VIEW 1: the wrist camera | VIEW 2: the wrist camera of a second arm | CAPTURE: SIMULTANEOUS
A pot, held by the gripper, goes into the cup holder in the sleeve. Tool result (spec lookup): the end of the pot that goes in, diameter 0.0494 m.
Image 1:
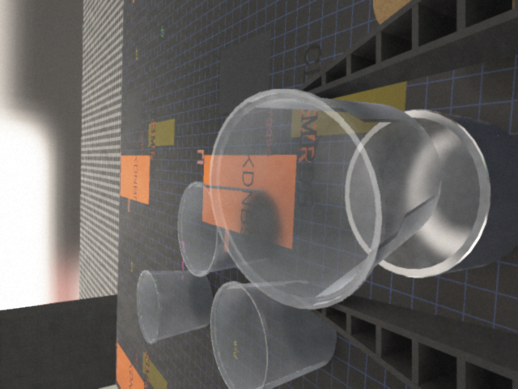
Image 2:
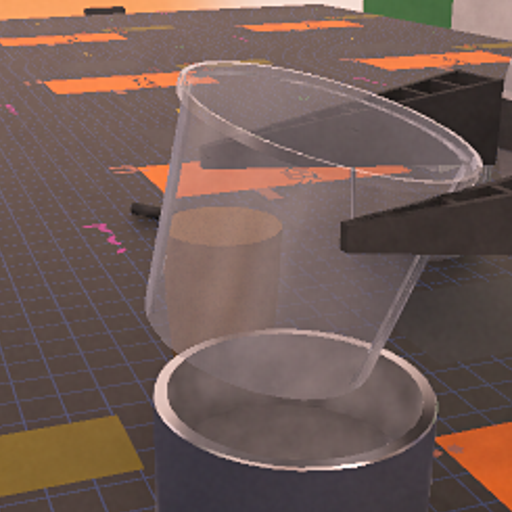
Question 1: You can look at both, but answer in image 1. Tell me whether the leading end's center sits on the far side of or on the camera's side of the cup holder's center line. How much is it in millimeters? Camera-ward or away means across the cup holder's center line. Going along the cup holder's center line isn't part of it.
far side, 5.4 mm
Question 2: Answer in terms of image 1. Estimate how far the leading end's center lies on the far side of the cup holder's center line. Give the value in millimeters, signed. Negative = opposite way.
5.4
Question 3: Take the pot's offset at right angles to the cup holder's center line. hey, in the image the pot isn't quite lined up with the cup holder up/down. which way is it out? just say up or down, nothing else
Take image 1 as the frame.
up
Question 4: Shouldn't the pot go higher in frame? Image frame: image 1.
No
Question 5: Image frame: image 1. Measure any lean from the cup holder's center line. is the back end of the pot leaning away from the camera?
no
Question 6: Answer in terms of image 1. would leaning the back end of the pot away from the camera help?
yes
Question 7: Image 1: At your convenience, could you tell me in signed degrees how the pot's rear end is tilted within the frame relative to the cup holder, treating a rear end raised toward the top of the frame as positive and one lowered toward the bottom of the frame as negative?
-10.2°
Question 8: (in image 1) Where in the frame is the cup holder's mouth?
(404, 193)
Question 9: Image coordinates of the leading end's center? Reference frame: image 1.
(369, 175)
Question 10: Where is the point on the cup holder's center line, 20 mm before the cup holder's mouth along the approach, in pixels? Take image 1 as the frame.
(366, 193)
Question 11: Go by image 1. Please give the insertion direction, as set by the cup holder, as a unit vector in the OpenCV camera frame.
[0.84, 0.00, 0.55]
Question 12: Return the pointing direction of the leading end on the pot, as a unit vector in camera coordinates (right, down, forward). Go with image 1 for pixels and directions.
[0.69, -0.18, 0.70]
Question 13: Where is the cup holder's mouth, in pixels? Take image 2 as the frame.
(292, 388)
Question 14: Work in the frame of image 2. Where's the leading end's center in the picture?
(258, 327)
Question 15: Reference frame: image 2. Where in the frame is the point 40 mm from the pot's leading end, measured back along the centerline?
(316, 154)
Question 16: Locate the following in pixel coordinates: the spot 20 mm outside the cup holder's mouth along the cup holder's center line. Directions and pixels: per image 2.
(295, 302)
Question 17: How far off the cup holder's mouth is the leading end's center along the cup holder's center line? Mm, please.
12.5 mm
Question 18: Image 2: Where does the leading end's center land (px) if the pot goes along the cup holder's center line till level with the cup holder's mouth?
(257, 380)
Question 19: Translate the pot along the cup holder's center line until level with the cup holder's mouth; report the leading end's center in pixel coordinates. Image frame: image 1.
(392, 176)
